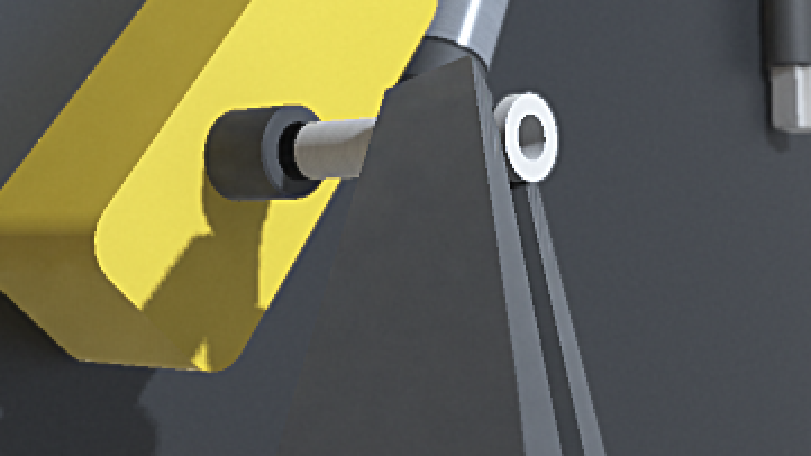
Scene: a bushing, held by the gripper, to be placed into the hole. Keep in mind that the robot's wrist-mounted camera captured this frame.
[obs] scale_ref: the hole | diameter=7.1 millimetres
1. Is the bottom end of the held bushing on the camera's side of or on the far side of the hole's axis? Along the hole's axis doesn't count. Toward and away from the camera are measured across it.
Far side

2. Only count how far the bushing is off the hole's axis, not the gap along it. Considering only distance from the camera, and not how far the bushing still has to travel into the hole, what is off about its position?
It is too far from the camera

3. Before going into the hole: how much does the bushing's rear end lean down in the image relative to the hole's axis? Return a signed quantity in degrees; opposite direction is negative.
0

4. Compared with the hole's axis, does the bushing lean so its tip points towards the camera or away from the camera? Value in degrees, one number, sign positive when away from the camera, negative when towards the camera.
0
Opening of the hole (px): [298, 151]
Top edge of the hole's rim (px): [297, 121]
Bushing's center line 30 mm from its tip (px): [513, 138]
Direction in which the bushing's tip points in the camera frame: [-0.78, 0.14, 0.62]
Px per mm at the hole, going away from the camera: 6.0
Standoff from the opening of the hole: 1.8 mm
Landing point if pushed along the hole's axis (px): [304, 151]
